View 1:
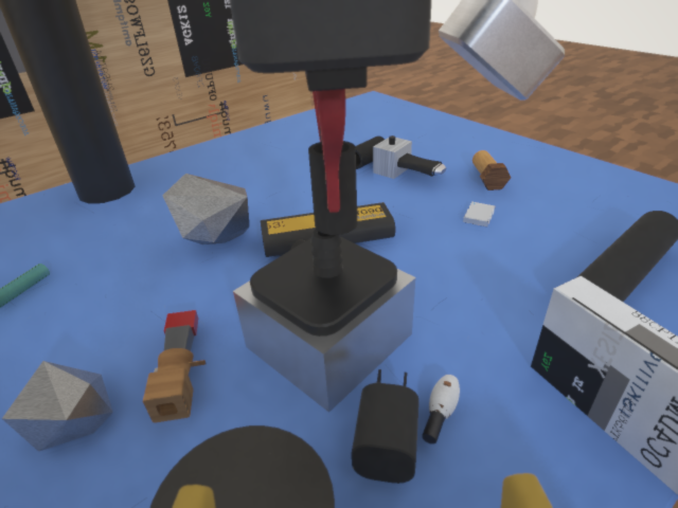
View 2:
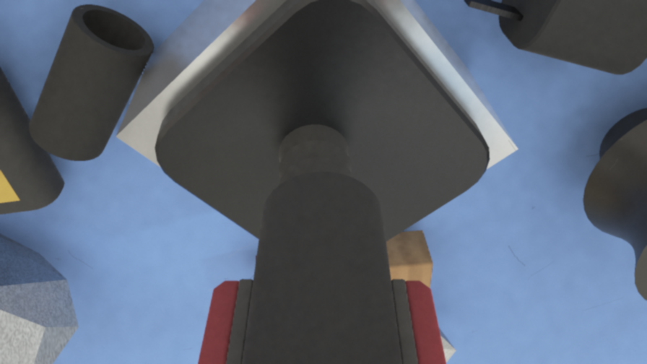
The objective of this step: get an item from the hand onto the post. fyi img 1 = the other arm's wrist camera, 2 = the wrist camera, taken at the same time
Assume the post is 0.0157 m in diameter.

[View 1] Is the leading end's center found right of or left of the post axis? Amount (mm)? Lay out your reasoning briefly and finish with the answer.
Leading end at (336, 224), post at (325, 232)
Gap along the axis ≈ 3.9 mm
Pushed straight on, it lands at (336, 231)
Its miss has a component of 11.2 px right
Scale that way ≈ 2.02 px/mm
Offset = 11.2 / 2.02 = 5.5 mm
So: Right, 5.5 mm

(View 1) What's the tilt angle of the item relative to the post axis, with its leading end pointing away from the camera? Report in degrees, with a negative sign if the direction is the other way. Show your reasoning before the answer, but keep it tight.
If it were straight, the item would be seen about 58° from end-on
It's seen about 62° from end-on
Its back end leans 62 - 58 = 4° farther from the camera, so its leading end points closer to the camera
So: -4
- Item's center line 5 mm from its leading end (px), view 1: (335, 215)
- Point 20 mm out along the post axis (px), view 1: (322, 196)
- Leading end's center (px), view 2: (322, 217)
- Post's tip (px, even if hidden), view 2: (320, 225)
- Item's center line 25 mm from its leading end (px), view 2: (322, 340)
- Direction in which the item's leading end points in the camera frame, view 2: [0.00, -0.63, 0.78]
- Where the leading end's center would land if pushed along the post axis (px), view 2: (320, 203)
